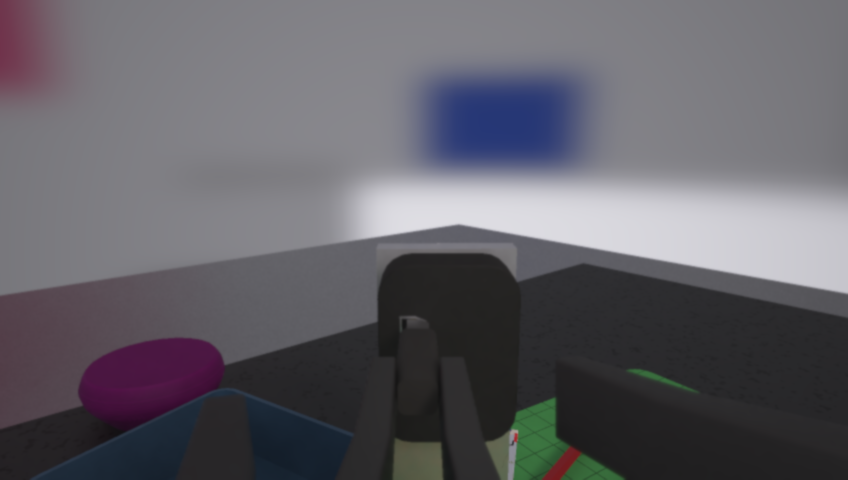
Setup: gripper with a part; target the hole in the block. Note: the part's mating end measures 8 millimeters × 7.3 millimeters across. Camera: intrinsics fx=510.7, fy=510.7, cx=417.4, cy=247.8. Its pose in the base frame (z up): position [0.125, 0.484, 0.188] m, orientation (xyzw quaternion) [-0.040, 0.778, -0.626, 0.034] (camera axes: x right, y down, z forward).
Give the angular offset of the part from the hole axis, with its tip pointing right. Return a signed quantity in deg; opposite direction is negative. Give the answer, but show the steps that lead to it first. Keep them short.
Tip at (417, 330)
30 mm back along its center line: (417, 369)
If it were straight, that would be at (417, 369)
The difference has a component of 0.0 px right
At about 3.53 px/mm, that's 0.0 / 3.53 = 0.0 mm
Its tail end leans asin(0.0 / 30) = 0° that way
So: 0

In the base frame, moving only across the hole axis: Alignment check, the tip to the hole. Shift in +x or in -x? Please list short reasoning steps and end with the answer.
Move right ≈ -1.7 mm, along [-0.99, -0.10, -0.02]
Move away from the camera ≈ 0.1 mm, along [0.02, 0.00, -1.00]
x: -1.7 × -0.99 + 0.1 × 0.02 = 1.7 mm
So: +x

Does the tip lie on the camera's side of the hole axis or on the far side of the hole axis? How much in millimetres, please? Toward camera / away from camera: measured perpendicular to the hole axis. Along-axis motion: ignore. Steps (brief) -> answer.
Tip at (417, 330), hole at (413, 330)
Gap along the axis ≈ 0.1 mm
Pushed straight in, it lands at (417, 330)
Its miss has a component of 0.1 px towards the camera
Scale that way ≈ 2.76 px/mm
Offset = 0.1 / 2.76 = 0.0 mm
So: 0.0 mm

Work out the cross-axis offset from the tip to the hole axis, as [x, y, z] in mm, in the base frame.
[1.7, 0.2, 0.0]

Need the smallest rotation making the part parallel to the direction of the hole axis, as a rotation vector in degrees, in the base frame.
[0, 0, 0]

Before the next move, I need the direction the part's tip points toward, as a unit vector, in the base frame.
[0.11, -0.99, 0.00]

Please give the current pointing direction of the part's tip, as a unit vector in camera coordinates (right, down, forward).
[0.00, -0.21, 0.98]

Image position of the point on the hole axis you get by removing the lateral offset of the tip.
(413, 330)

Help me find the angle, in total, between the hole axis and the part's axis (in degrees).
0 degrees
